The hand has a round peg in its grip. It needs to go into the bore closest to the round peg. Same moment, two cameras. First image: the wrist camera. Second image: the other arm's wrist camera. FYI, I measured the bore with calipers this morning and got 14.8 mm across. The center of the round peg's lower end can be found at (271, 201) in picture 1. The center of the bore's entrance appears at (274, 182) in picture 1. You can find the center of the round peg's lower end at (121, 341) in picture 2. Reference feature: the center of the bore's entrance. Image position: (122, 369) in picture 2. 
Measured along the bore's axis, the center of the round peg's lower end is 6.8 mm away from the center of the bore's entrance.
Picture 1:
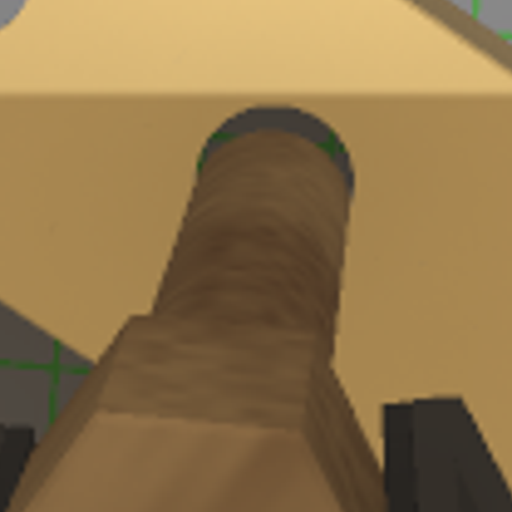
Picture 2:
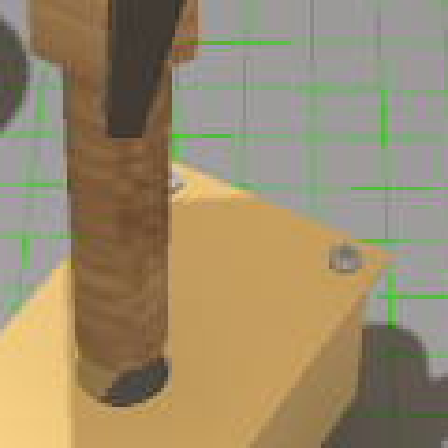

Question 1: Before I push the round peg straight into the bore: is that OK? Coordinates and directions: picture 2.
Yes. It's lined up and straight, so push it straight in.
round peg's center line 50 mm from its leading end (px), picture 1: (228, 393)
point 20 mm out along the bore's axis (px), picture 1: (267, 239)
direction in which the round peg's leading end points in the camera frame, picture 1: [0.04, -0.25, 0.97]
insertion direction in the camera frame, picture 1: [0.01, -0.23, 0.97]
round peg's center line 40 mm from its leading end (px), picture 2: (118, 160)
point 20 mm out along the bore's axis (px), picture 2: (118, 284)
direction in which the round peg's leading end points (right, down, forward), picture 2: [0.03, 0.58, 0.82]
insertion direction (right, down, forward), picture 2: [0.05, 0.60, 0.80]
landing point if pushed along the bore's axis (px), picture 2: (122, 369)
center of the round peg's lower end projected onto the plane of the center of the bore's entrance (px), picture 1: (273, 183)

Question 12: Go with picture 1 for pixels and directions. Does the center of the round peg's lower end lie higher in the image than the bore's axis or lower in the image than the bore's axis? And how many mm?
0 mm
